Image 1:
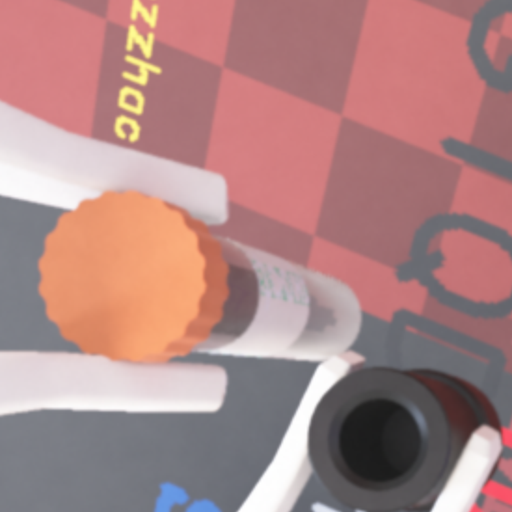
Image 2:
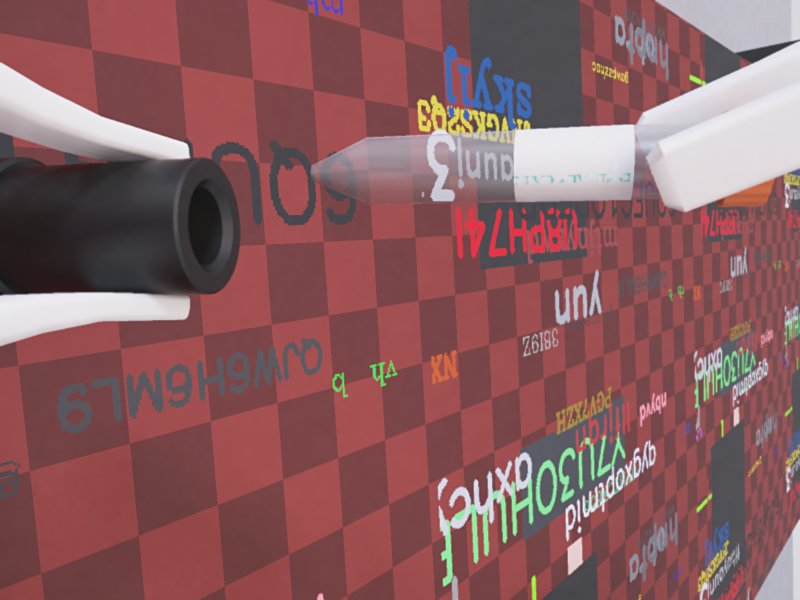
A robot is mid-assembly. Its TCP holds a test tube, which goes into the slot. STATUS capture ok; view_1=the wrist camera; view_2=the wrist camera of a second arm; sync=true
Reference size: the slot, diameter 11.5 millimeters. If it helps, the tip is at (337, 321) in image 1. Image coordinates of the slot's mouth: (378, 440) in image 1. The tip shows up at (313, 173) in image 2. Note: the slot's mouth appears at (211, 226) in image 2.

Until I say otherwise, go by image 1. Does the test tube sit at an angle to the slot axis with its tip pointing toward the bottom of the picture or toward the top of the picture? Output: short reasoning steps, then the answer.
Tip at (337, 321)
50 mm back along its center line: (196, 291)
If it were straight, that would be at (197, 268)
The difference has a component of 23.4 px toward the bottom of the picture
At about 11.31 px/mm, that's 23.4 / 11.31 = 2.1 mm
Its back end leans asin(2.1 / 50) = 2° that way, so its tip points toward the top of the picture
=> up
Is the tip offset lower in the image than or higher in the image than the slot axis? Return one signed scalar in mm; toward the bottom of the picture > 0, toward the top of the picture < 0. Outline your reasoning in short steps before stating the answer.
Tip at (337, 321), slot at (378, 440)
Gap along the axis ≈ 11.7 mm
Pushed straight in, it lands at (358, 329)
Its miss has a component of 111.2 px toward the top of the picture
Scale that way ≈ 7.33 px/mm
Offset = 111.2 / 7.33 = 15.2 mm
=> -15.2
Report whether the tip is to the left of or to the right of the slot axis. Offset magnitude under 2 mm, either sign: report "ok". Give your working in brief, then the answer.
Tip at (337, 321), slot at (378, 440)
Gap along the axis ≈ 11.7 mm
Pushed straight in, it lands at (358, 329)
Its miss has a component of 19.5 px left
Scale that way ≈ 7.25 px/mm
Offset = 19.5 / 7.25 = 2.7 mm
=> left
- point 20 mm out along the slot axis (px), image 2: (341, 222)
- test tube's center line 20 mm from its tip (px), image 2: (435, 169)
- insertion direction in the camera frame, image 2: [-0.98, 0.00, 0.22]
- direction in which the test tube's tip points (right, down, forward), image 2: [-0.97, -0.02, 0.26]
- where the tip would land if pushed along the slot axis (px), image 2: (246, 176)
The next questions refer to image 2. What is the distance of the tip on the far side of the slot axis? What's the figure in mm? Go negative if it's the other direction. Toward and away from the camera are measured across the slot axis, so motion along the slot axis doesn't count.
13.5
